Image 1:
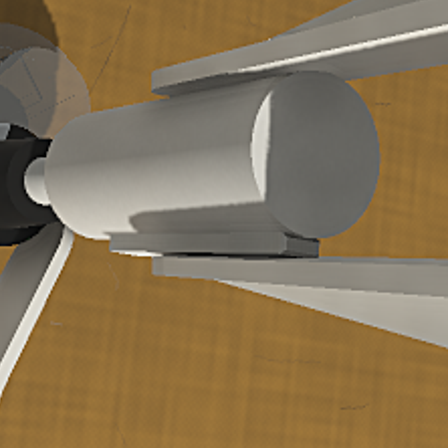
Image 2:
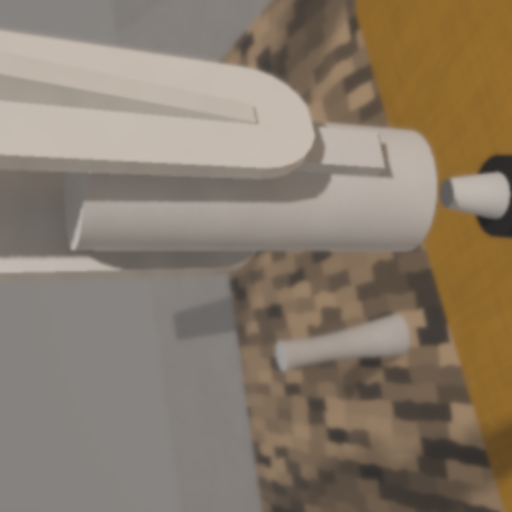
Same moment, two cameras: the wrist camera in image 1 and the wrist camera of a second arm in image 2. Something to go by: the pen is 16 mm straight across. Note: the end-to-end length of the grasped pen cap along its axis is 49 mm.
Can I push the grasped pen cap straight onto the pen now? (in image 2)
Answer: Yes. It's lined up and straight, so slide it straight on.
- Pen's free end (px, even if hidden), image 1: [75, 178]
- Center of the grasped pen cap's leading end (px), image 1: [98, 175]
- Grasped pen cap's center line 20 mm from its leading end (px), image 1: [173, 168]
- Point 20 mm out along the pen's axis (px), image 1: [144, 171]
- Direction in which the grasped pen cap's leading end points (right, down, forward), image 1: [-0.49, 0.03, 0.87]
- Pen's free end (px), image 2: [446, 193]
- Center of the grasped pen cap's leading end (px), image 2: [407, 191]
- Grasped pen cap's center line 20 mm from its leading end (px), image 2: [289, 185]
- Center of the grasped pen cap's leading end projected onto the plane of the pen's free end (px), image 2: [446, 193]
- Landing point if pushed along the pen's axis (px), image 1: [75, 178]
